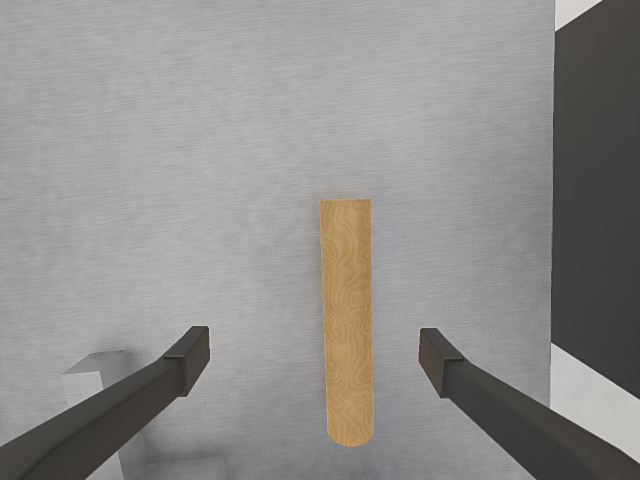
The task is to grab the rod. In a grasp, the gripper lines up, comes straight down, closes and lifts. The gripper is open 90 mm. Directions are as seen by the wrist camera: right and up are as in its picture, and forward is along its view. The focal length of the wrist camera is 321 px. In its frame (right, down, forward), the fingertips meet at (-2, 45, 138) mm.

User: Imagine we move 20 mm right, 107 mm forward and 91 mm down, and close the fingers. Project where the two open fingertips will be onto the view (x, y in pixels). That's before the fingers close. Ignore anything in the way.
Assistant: (283, 416) and (401, 417)

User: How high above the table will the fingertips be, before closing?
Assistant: 9 mm

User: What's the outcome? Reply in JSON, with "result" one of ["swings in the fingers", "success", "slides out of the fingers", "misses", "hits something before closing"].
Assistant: {"result": "success"}

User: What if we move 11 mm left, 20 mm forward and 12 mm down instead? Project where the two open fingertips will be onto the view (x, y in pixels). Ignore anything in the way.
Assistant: (201, 354) and (384, 356)

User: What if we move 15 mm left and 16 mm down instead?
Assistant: (174, 381) and (383, 382)

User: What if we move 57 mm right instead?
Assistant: (342, 343) and (550, 345)

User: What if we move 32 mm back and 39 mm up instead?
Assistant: (175, 257) and (449, 260)
